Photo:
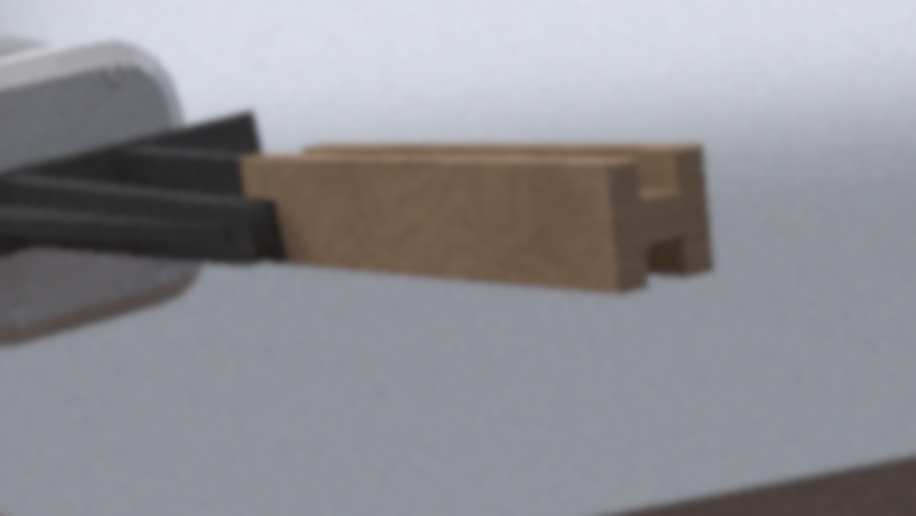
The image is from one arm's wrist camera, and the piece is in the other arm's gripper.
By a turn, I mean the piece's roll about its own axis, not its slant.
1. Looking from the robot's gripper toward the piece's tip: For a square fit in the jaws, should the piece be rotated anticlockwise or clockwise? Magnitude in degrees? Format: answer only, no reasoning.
clockwise, 4 deg
